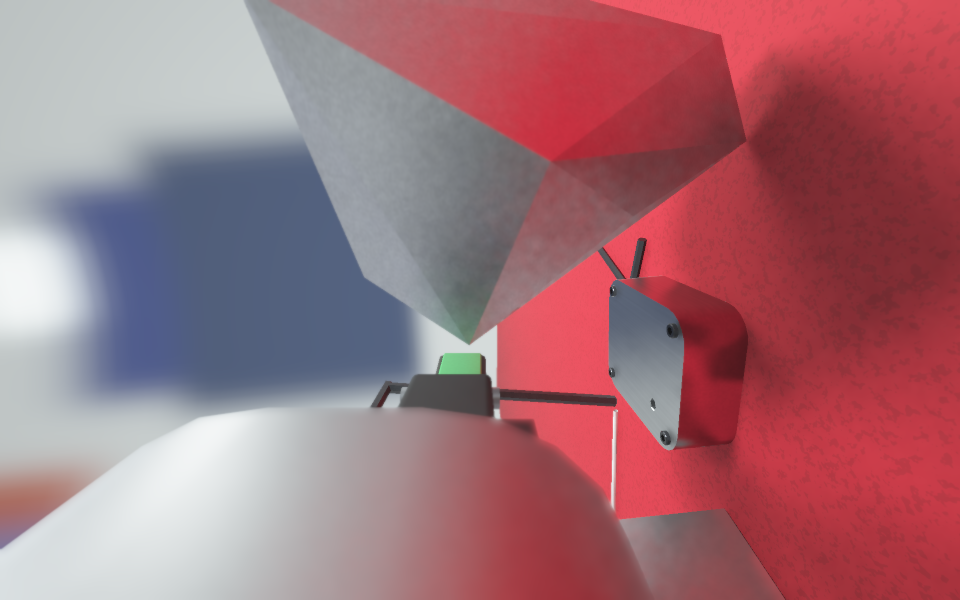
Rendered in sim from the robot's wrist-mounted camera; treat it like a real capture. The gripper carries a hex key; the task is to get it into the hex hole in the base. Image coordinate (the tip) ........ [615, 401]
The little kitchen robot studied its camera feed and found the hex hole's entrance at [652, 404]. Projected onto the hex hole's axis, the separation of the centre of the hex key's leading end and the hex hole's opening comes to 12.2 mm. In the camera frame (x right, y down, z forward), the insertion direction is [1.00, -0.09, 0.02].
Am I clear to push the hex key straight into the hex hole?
Not yet. Tilt the hex key's tail end 9 degrees toward the bottom of the picture, pivoting on its tip. Move the hex key 2 mm toward the bottom of the picture. Then guide it straight in.

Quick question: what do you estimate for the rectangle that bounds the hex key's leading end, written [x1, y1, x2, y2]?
[613, 395, 617, 406]

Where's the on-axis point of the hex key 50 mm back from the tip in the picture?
[469, 392]

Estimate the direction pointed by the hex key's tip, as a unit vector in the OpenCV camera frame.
[1.00, 0.05, -0.02]

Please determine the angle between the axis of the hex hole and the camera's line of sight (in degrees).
66 degrees

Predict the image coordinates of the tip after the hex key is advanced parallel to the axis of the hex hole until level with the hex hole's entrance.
[650, 397]

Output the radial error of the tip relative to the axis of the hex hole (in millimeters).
2 mm

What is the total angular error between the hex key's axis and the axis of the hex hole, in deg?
9 degrees
